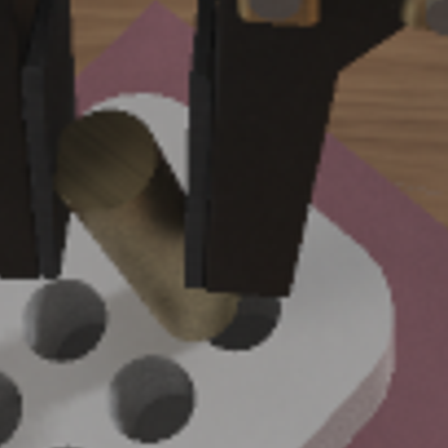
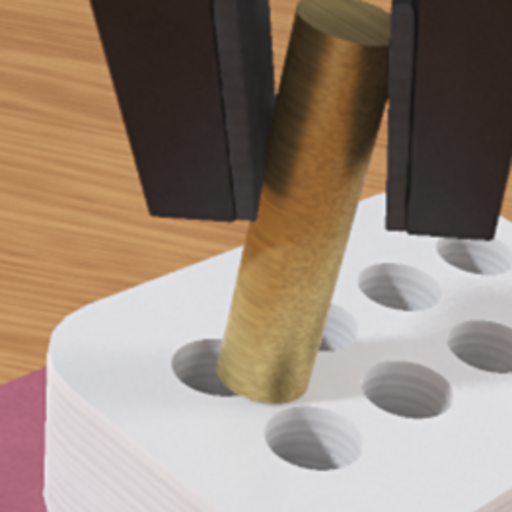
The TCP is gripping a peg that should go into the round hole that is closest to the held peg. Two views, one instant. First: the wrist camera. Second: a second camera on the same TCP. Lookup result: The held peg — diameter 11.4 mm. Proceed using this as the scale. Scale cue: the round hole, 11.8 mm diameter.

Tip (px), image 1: [196, 300]
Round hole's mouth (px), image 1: [236, 308]
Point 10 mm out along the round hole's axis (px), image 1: [228, 282]
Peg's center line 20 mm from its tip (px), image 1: [161, 247]
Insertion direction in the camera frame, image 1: [0.15, 0.18, 0.97]
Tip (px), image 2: [263, 374]
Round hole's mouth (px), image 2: [220, 366]
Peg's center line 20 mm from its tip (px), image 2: [298, 234]
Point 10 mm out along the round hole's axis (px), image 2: [228, 298]
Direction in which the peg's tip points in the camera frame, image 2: [-0.24, 0.75, 0.62]
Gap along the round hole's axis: 1 mm
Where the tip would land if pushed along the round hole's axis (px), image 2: [262, 378]
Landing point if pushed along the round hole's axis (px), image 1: [196, 301]
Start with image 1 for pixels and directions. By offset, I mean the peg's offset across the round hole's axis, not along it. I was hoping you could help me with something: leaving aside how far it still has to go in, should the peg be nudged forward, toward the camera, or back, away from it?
forward
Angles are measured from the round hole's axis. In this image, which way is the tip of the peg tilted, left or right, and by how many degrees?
Right, 4.3 degrees
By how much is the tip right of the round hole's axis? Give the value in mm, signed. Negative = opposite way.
-5
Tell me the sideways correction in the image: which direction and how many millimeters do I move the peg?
Right, 5 mm
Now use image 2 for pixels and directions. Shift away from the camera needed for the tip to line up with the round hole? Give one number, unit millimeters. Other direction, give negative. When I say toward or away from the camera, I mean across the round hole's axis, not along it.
1
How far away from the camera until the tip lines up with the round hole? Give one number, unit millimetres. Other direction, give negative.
1
